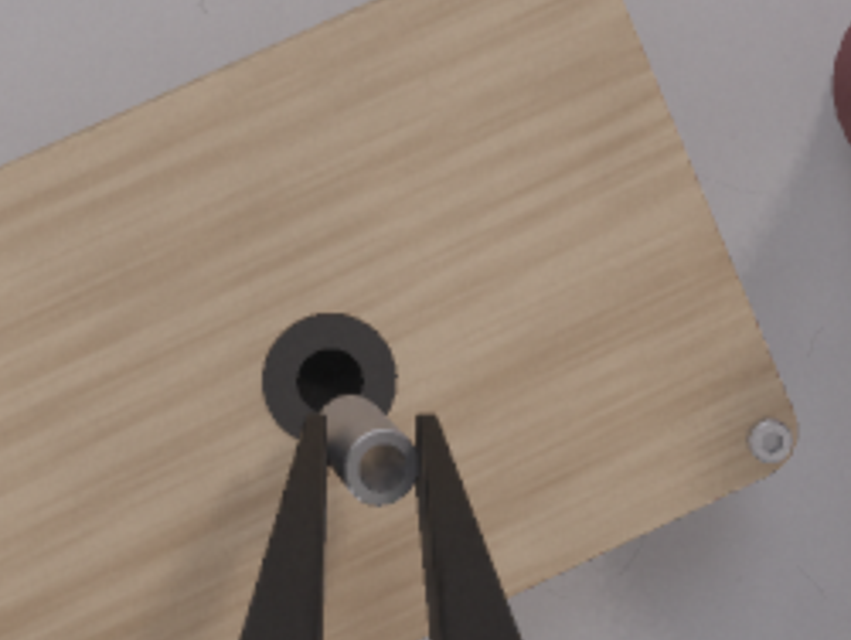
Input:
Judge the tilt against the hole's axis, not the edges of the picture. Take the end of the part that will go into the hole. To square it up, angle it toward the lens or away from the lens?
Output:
Away from the lens

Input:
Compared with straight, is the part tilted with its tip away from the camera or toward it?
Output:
It's tilted with its tip toward the camera.

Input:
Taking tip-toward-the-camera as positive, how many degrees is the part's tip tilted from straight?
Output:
3 degrees

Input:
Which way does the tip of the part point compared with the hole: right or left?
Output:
Left

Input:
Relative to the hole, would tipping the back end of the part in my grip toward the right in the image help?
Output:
No

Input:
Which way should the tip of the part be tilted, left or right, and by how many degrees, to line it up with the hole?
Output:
Right, 10 degrees
